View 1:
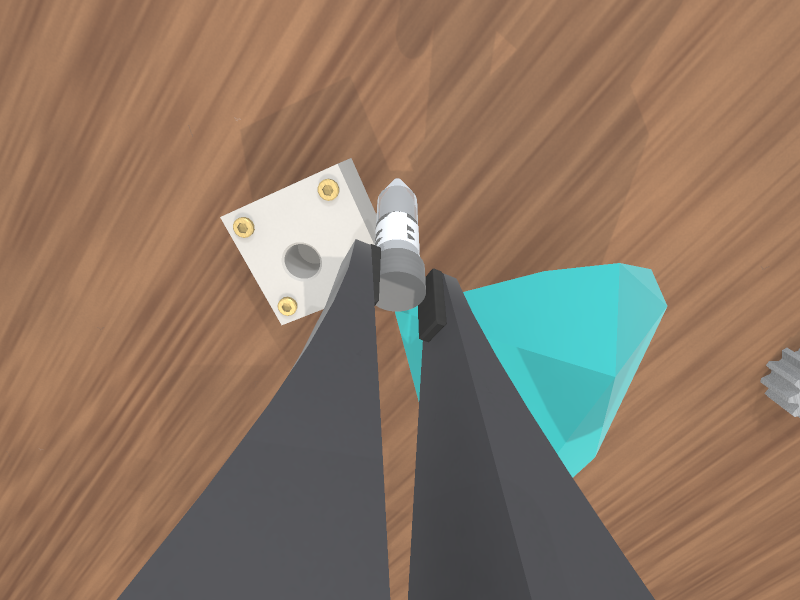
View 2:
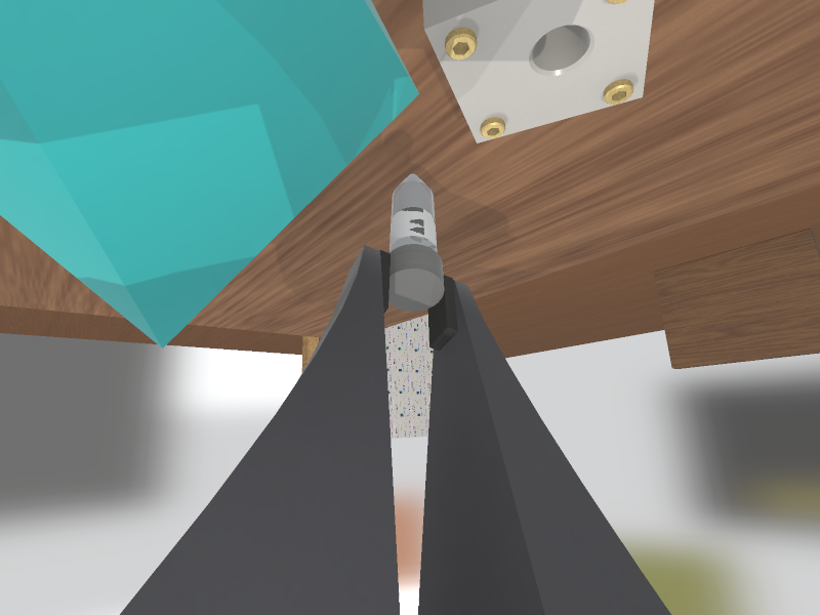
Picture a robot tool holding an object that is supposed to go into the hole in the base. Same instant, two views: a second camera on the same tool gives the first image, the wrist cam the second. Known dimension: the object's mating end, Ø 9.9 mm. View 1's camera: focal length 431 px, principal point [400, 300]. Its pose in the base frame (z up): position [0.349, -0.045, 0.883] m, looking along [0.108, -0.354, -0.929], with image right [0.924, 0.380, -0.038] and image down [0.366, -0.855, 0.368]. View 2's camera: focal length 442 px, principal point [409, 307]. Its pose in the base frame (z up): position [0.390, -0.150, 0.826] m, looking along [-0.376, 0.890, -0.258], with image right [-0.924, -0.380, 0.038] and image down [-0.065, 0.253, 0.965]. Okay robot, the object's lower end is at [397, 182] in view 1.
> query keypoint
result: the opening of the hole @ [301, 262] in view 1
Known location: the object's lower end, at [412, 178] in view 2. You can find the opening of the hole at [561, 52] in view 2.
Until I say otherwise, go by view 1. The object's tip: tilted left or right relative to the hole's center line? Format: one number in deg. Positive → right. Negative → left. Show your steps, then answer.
Tip at [397, 182]
30 mm back along its center line: [396, 260]
If it were straight, that would be at [390, 199]
The difference has a component of 4.9 px right
At about 4.81 px/mm, that's 4.9 / 4.81 = 1.0 mm
Its rear end leans asin(1.0 / 30) = 2° that way, so its tip points left
=> -2
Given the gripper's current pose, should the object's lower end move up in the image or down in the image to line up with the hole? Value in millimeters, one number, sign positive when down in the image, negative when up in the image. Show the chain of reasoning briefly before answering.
Tip at [397, 182], hole at [301, 262]
Gap along the axis ≈ 12.1 mm
Pushed straight in, it lands at [399, 177]
Its miss has a component of 85.3 px up in the image
Scale that way ≈ 3.31 px/mm
Offset = 85.3 / 3.31 = 25.8 mm
=> 25.8
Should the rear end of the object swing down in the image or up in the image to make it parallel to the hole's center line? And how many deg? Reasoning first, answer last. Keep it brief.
Tip at [397, 182]
30 mm back along its center line: [396, 260]
If it were straight, that would be at [390, 199]
The difference has a component of 64.1 px down in the image
At about 4.76 px/mm, that's 64.1 / 4.76 = 13.5 mm
Its rear end leans asin(13.5 / 30) = 27° that way, so its tip points up in the image
=> up, 27°
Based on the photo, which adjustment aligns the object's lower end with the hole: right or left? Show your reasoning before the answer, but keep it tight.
Tip at [397, 182], hole at [301, 262]
Gap along the axis ≈ 12.1 mm
Pushed straight in, it lands at [399, 177]
Its miss has a component of 101.0 px right
Scale that way ≈ 3.3 px/mm
Offset = 101.0 / 3.3 = 30.6 mm
=> left
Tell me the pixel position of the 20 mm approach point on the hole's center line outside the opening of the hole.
[283, 283]
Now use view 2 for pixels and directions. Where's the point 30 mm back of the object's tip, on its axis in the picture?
[413, 258]
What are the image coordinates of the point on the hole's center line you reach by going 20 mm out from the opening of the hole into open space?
[574, 136]
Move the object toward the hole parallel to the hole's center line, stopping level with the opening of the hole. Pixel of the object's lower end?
[410, 136]
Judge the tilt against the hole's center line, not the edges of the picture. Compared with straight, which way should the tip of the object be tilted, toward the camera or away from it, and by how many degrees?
Toward the camera, 27°
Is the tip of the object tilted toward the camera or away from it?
away
